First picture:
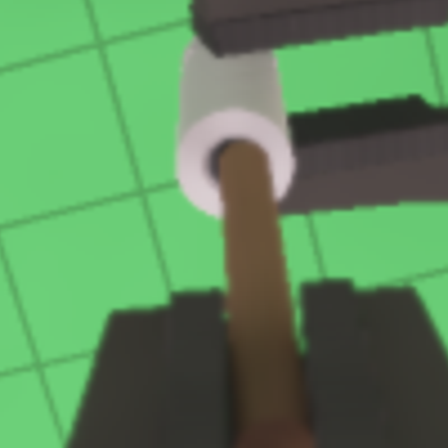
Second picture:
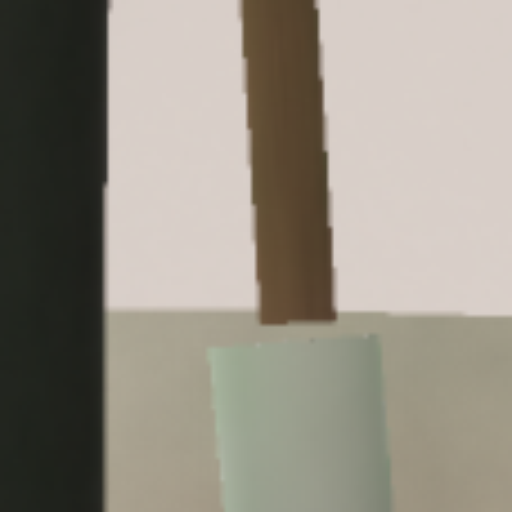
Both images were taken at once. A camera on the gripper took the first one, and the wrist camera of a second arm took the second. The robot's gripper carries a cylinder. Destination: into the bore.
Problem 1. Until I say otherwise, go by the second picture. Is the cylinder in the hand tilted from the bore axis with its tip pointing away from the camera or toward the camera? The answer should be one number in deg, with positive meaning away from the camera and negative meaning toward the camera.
1
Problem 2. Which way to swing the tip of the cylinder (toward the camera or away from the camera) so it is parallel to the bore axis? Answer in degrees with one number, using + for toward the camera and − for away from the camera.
1
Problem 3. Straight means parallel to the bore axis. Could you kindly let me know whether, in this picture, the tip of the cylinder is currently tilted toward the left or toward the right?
The tip is tilted toward the left.
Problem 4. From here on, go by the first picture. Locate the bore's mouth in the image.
(234, 165)
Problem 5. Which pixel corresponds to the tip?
(244, 165)
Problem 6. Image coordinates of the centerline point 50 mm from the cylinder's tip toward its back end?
(263, 336)
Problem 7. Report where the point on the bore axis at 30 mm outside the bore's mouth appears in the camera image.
(240, 264)
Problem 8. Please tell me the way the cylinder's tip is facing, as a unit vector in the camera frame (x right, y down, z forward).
[0.00, -0.42, 0.91]
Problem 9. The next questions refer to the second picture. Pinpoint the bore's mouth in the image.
(294, 340)
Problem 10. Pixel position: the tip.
(297, 323)
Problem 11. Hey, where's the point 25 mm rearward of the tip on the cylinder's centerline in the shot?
(281, 40)
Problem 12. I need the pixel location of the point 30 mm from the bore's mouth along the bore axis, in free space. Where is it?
(262, 7)
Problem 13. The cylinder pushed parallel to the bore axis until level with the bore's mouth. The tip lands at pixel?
(299, 340)
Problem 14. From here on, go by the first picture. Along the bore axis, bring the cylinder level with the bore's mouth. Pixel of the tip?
(244, 161)
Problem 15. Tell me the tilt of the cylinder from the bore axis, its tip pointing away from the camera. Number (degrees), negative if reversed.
2
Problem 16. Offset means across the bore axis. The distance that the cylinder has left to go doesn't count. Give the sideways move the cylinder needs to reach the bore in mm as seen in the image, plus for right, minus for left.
-1 mm
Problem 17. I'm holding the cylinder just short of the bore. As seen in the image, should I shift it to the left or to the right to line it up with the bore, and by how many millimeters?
To the left, 1 mm
